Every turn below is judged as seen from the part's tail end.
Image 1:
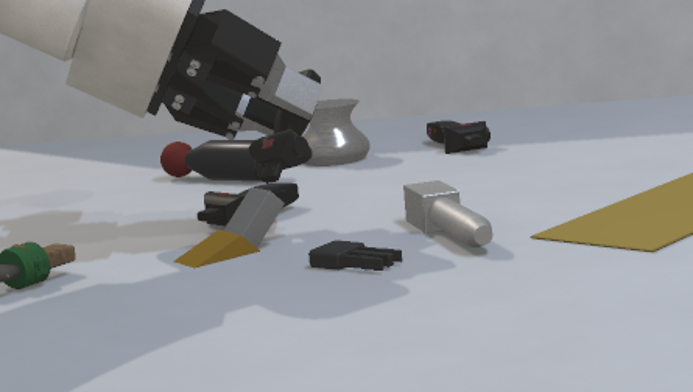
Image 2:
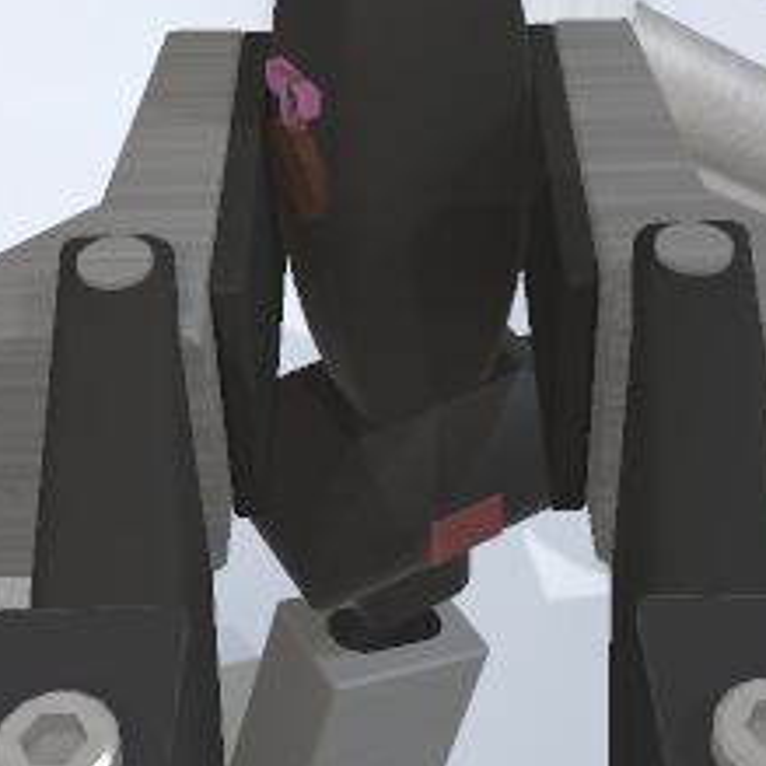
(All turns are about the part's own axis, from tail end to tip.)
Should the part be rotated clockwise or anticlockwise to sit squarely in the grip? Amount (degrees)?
30.0° clockwise
